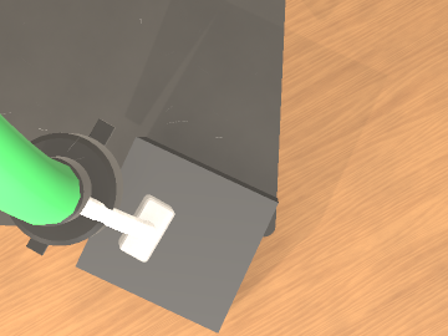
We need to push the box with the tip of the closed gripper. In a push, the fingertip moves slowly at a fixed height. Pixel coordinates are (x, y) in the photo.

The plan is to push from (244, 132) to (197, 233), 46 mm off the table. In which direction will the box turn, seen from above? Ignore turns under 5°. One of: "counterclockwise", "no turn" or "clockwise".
clockwise
